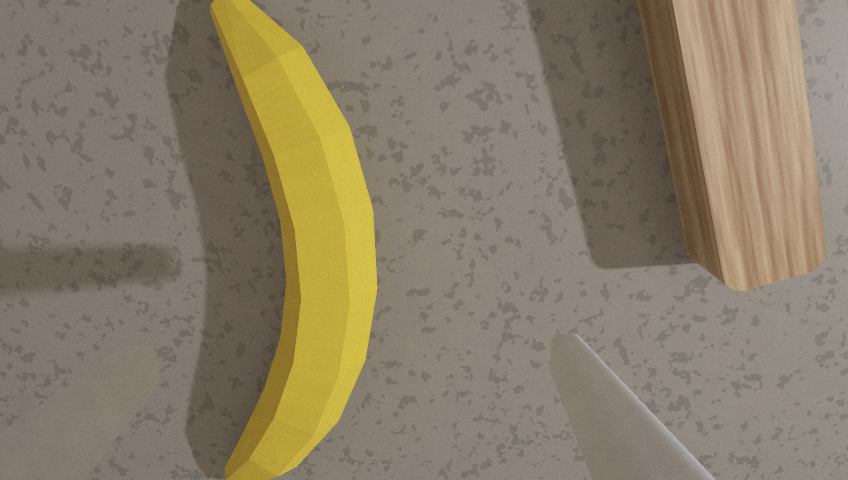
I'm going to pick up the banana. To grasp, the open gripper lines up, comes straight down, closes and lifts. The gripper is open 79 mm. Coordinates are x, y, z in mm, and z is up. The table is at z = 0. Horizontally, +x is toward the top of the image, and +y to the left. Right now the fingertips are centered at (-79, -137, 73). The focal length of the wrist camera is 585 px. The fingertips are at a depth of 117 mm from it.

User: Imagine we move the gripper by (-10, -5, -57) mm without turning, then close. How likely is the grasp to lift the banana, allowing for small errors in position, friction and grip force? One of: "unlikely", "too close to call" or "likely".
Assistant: too close to call

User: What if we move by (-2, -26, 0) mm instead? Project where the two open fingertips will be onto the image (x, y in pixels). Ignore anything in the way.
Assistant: (285, 371) and (679, 361)

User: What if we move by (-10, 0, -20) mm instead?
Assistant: (198, 362) and (530, 353)

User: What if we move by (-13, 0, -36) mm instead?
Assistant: (223, 340) and (519, 332)
